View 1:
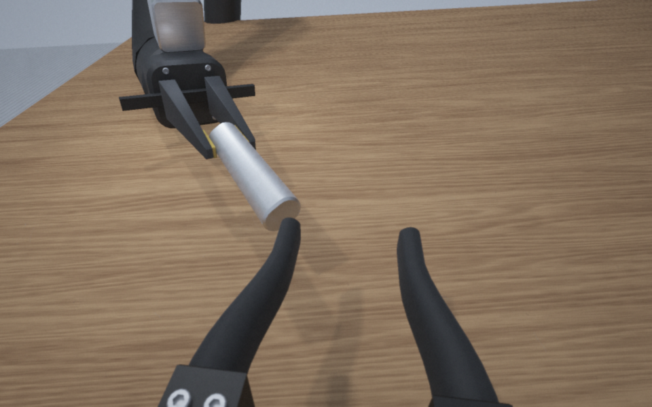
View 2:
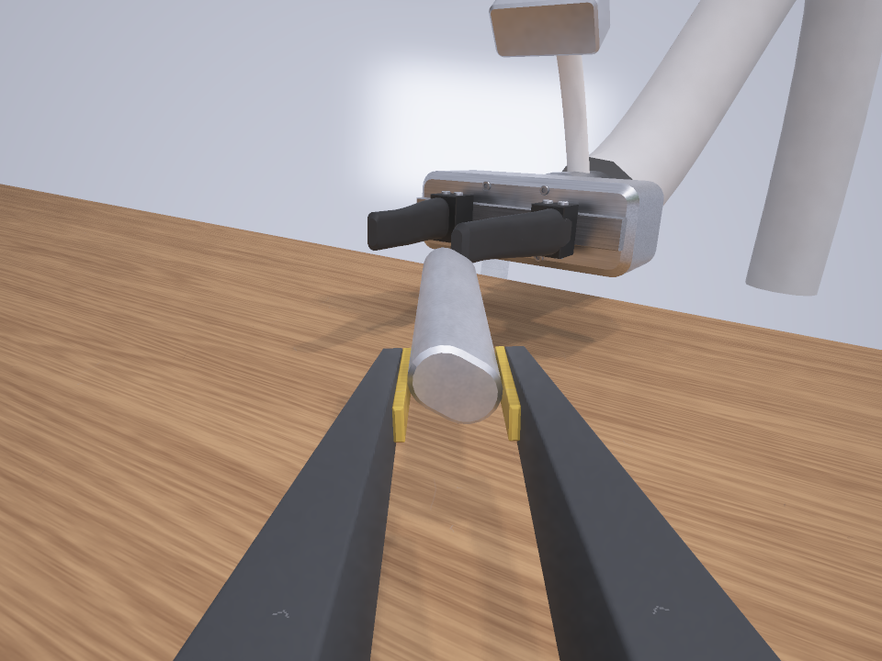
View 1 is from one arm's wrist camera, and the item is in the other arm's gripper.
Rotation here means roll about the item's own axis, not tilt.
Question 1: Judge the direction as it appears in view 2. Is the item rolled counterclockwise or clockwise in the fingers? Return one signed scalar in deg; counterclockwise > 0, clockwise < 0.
-32
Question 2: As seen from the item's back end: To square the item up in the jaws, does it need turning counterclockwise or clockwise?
counterclockwise
